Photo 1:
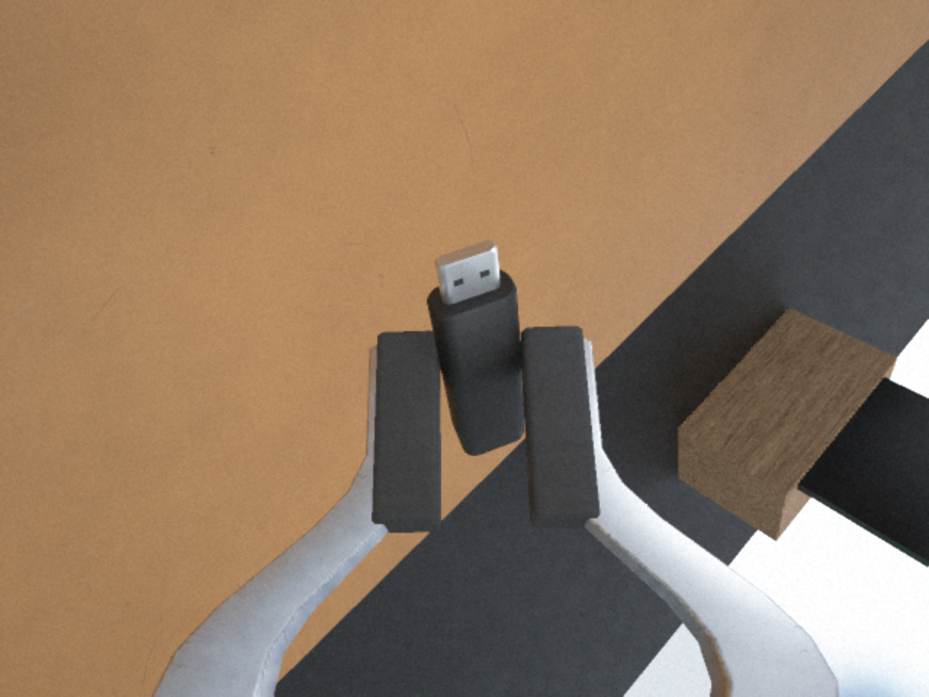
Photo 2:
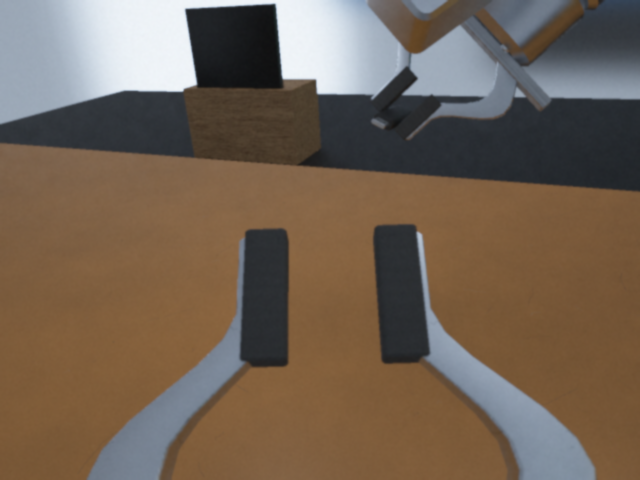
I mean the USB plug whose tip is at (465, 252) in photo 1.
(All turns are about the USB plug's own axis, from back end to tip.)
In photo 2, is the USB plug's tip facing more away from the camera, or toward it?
Toward
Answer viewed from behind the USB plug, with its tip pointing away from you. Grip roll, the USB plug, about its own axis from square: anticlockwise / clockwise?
Clockwise
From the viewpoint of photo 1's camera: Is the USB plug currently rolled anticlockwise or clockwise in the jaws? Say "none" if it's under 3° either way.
Anticlockwise
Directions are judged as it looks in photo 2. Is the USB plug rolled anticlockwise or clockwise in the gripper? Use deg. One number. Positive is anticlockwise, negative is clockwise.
+19.7
